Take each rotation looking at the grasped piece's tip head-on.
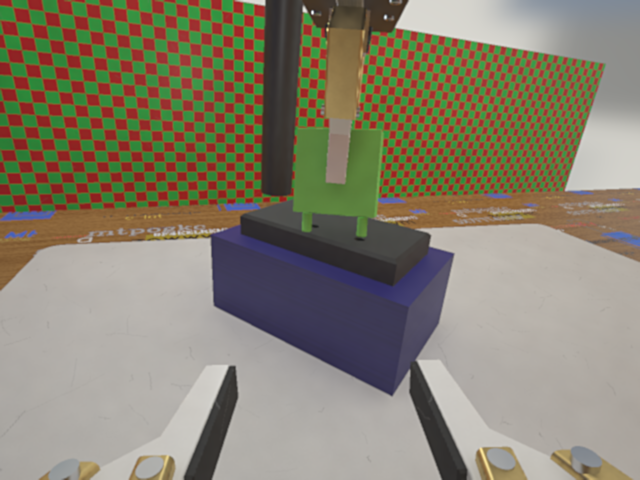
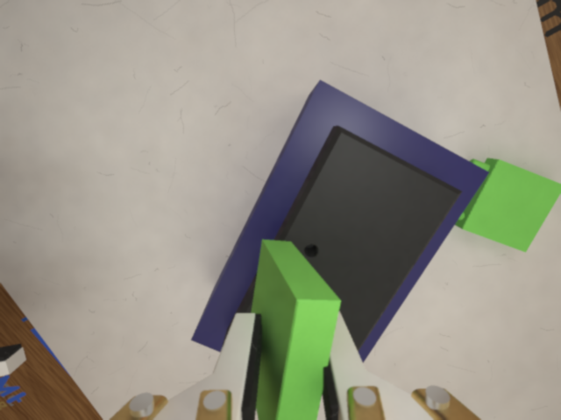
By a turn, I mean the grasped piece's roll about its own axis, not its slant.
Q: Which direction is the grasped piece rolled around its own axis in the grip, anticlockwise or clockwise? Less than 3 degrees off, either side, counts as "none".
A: anticlockwise
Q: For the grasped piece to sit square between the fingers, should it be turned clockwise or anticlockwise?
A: clockwise
